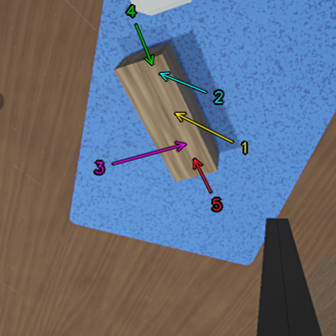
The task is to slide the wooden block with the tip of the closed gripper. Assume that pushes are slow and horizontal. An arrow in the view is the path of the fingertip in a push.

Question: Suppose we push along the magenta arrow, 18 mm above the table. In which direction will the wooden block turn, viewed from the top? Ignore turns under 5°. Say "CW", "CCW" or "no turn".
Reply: CCW
